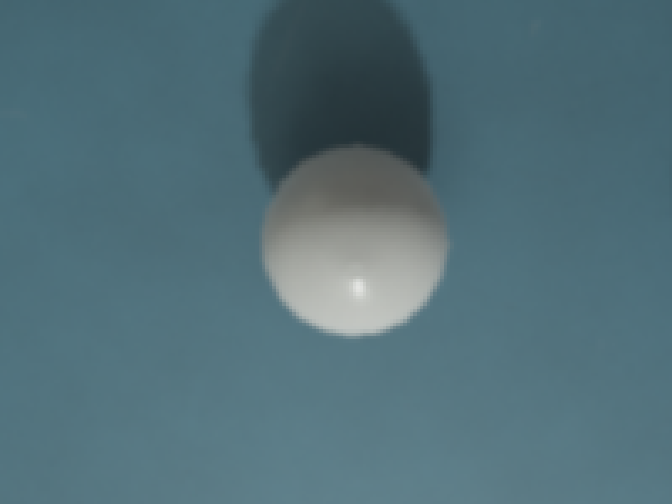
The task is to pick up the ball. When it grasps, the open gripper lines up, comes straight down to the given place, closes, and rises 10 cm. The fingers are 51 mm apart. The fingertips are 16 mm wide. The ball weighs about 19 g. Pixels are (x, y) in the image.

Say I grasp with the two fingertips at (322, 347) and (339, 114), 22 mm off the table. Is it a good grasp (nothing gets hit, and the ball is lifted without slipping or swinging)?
Yes.
